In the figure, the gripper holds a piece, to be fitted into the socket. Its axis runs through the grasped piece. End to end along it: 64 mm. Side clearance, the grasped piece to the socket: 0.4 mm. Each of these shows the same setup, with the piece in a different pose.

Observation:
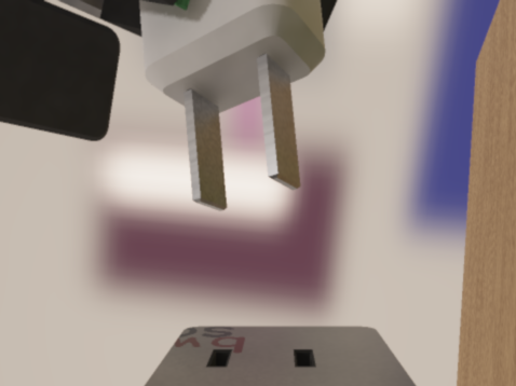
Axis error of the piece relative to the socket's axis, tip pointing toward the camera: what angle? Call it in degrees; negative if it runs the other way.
19

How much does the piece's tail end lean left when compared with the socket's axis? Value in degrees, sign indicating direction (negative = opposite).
4

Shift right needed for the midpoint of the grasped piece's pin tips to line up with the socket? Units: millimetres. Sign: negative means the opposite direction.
2.0

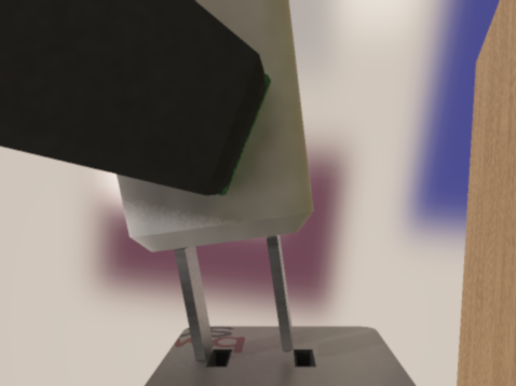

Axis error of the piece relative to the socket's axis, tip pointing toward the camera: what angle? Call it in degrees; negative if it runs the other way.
1

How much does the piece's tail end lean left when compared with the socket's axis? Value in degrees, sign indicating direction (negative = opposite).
8

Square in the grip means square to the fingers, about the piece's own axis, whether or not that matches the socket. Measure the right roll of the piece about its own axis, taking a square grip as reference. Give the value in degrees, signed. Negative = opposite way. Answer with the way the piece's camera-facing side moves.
0

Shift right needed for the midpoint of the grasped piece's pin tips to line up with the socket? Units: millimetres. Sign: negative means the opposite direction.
2.3

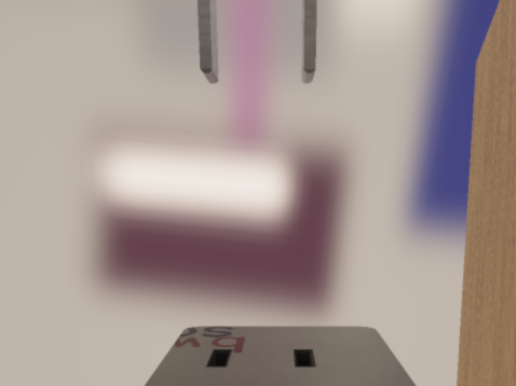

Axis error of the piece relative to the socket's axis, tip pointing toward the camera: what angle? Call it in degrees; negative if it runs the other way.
0

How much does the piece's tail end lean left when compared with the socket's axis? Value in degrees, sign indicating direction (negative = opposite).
0

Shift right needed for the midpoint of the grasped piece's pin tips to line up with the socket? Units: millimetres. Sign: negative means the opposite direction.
0.0

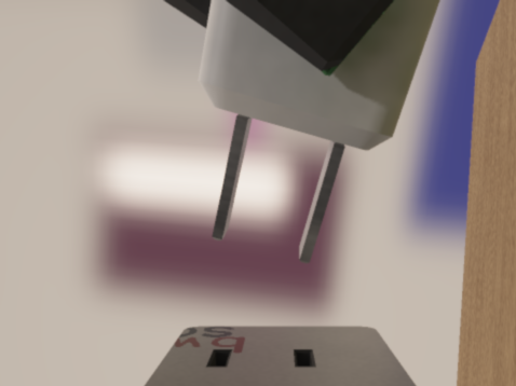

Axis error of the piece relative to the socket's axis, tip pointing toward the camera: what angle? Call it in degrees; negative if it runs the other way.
-12

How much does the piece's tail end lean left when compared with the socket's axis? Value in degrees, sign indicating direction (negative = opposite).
-14

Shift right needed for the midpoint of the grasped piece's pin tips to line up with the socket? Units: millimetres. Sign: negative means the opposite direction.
-0.2

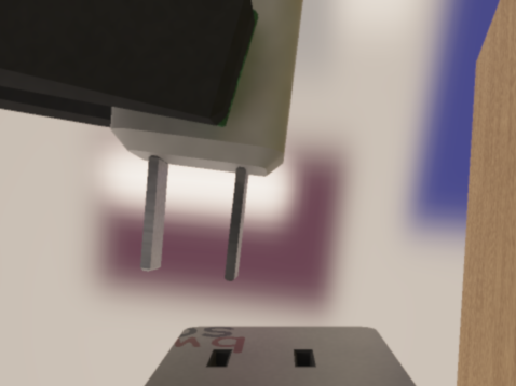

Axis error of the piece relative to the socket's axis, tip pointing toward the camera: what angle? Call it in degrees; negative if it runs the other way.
4

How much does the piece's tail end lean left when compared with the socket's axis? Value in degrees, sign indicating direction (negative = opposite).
-8

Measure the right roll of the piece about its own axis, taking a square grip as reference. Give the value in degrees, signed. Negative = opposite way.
0

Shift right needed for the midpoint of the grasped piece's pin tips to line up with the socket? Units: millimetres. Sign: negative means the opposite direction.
10.5

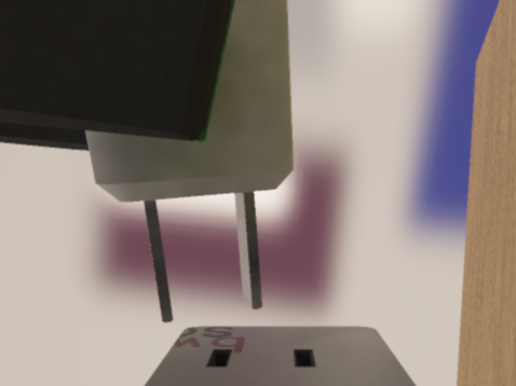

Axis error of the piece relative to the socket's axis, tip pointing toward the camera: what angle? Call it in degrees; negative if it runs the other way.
-6

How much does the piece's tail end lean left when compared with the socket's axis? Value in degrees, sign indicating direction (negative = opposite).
4

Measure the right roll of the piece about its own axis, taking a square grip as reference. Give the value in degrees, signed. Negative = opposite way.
16

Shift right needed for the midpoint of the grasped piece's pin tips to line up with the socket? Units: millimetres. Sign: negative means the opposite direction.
7.5
